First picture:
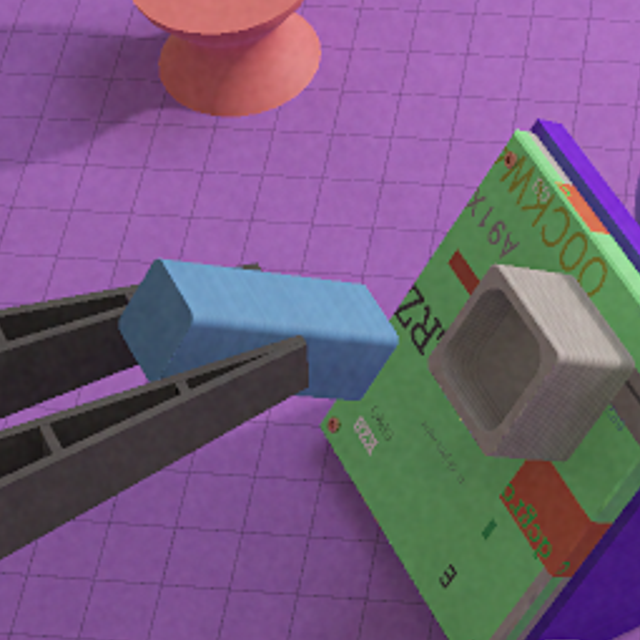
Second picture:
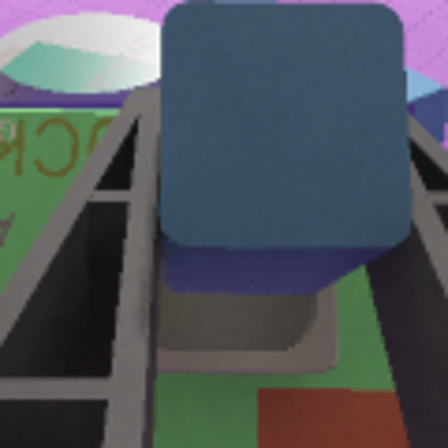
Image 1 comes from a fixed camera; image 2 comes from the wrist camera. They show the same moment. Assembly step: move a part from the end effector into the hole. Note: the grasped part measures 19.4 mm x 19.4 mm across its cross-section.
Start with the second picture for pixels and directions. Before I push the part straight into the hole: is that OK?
Yes. It's lined up and straight, so push it straight in.
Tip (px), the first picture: [359, 342]
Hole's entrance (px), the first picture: [490, 359]
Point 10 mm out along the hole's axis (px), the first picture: [458, 356]
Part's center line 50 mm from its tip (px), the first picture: [172, 323]
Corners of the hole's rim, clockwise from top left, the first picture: [493, 277], [548, 356], [487, 442], [434, 362]
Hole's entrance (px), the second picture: [224, 255]
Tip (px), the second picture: [245, 209]
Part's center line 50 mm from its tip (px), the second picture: [279, 130]
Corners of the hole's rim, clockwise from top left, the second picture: [135, 163], [313, 164], [318, 351], [131, 350]
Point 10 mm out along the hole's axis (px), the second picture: [227, 248]
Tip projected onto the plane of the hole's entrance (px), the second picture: [231, 245]
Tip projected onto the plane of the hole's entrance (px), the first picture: [495, 358]
